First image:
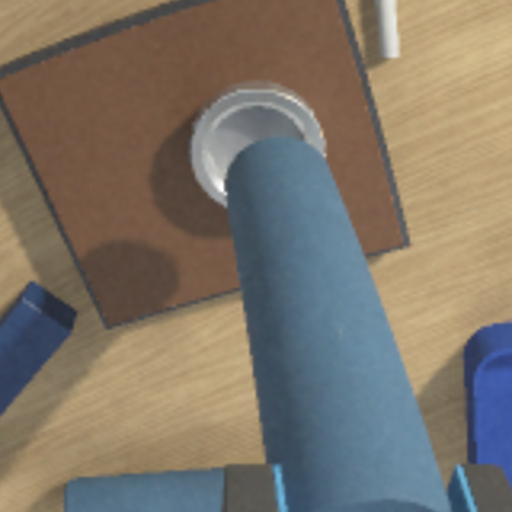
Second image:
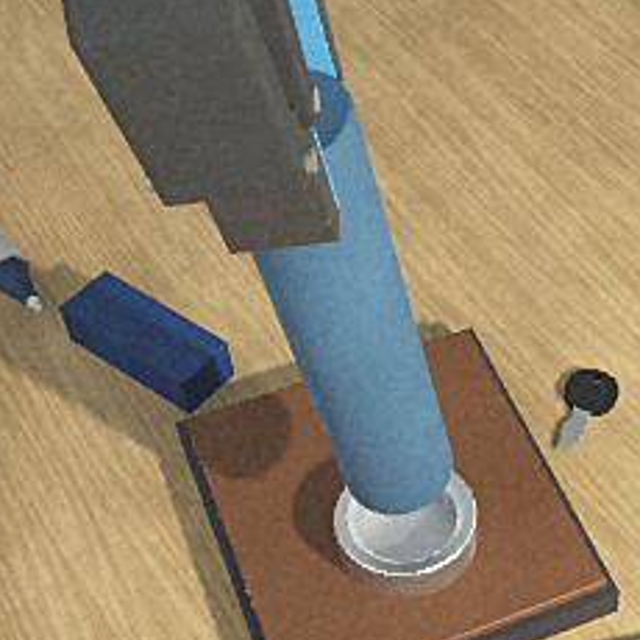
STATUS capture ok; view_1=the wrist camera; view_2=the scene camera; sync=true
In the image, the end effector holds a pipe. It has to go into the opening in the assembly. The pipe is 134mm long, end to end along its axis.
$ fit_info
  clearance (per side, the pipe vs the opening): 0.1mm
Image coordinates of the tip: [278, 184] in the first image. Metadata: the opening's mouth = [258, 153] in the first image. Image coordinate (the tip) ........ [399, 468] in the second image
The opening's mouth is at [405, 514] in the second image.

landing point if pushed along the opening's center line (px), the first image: [272, 154]
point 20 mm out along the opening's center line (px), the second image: [400, 474]
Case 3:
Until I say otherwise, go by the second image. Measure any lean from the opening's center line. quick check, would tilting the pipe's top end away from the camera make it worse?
no
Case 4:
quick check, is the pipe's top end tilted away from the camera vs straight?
no
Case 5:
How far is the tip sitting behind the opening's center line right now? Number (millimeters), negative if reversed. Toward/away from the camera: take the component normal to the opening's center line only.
-5
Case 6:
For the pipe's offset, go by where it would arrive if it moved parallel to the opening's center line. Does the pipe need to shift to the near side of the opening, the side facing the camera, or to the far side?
far
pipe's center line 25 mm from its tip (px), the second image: [382, 418]
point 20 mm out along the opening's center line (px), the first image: [260, 174]
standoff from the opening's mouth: 29 mm
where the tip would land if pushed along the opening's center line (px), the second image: [405, 526]
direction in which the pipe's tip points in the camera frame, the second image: [0.11, 0.54, 0.83]
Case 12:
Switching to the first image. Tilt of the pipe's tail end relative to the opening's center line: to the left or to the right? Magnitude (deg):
2.8° right
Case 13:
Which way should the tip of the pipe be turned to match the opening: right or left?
Right
